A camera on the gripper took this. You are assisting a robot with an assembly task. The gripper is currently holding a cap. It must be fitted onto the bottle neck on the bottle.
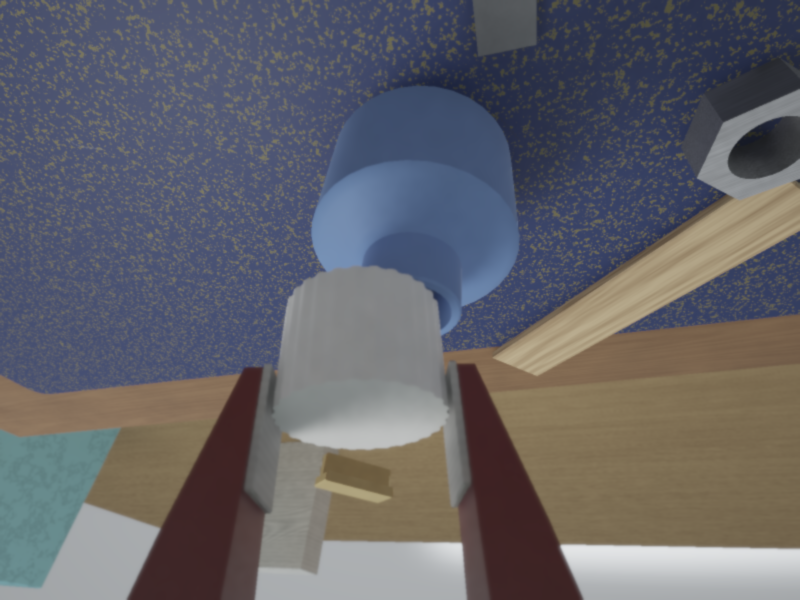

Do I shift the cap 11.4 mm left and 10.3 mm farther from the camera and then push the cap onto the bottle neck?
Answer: No. That move goes the wrong way. Swing the cap's rear end 7 deg left, pivoting on its leading end. Move the cap 11.4 mm right and 10.3 mm farther from the camera. Then push it straight on.

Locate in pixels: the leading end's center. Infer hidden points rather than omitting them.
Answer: [363, 315]

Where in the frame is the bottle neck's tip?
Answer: [407, 312]

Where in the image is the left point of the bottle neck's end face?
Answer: [356, 305]

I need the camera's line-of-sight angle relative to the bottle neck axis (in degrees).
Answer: 53 deg

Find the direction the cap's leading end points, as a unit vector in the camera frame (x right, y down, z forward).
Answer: [-0.04, -0.80, 0.60]

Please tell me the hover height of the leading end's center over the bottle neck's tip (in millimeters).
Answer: 10.4 mm

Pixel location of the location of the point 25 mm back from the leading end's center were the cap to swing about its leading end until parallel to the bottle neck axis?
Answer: [347, 408]

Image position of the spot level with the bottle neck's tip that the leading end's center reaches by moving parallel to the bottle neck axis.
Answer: [368, 283]
